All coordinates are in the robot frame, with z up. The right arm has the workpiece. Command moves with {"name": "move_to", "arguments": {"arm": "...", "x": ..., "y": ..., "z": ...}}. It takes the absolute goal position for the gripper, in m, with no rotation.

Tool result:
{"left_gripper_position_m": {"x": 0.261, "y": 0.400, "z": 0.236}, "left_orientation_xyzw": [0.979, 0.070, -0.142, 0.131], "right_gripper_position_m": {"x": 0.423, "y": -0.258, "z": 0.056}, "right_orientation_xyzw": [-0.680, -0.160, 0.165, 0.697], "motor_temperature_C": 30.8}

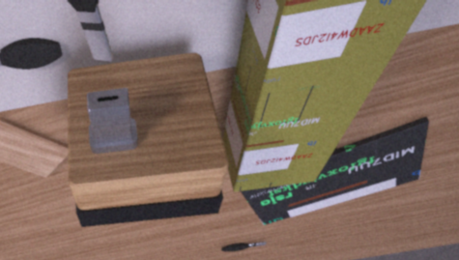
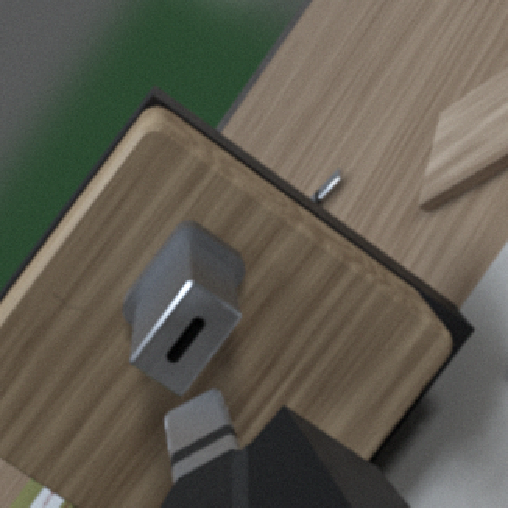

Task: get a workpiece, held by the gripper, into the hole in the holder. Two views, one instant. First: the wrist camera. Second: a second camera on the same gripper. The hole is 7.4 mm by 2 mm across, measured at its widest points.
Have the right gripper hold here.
{"name": "move_to", "arguments": {"arm": "right", "x": 0.423, "y": -0.258, "z": 0.056}}
